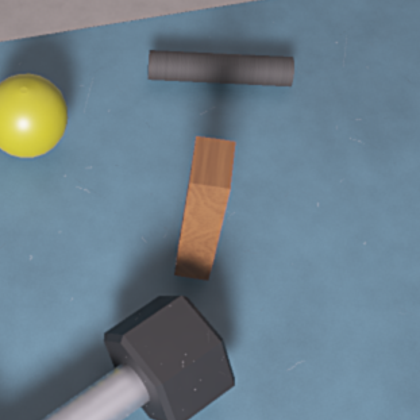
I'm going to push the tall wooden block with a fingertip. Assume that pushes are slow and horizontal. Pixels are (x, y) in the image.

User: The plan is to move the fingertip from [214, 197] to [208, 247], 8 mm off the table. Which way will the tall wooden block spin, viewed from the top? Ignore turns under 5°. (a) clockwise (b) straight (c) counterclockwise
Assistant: a
